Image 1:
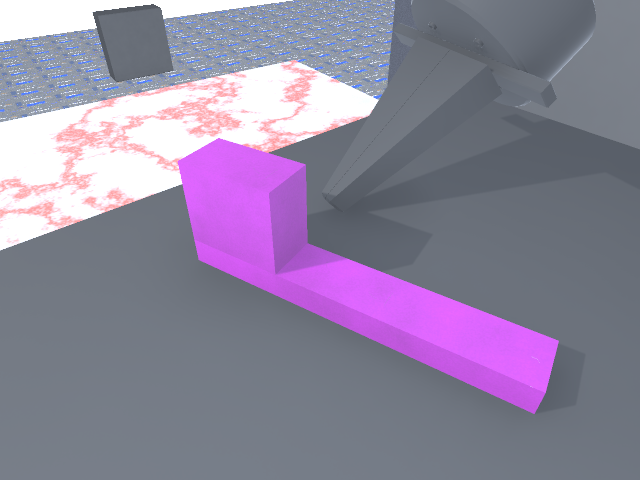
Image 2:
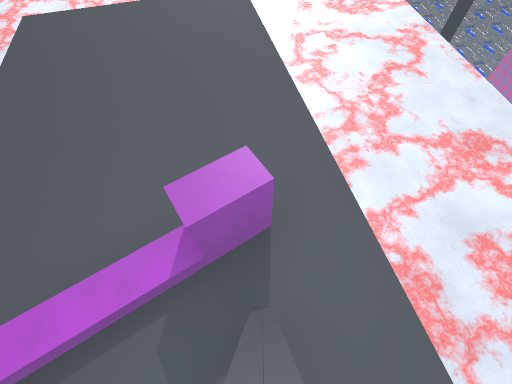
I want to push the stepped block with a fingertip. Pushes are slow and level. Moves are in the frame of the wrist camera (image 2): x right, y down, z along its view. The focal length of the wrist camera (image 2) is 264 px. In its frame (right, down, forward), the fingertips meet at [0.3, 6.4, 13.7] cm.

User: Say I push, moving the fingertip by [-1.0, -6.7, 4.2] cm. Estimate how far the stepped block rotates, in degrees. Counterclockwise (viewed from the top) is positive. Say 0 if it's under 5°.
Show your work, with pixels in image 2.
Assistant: The push goes from [261, 314] to [245, 187].
In image 2, it goes mostly up.
The center of mass is at [184, 239]. Projected to the push's height, it's at [189, 247].
The push's line passes right of the center of mass.
Pushing up, right of the center of mass, turns it counterclockwise.
Answer: 25

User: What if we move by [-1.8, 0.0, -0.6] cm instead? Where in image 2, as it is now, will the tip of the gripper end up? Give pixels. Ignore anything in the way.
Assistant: [225, 320]
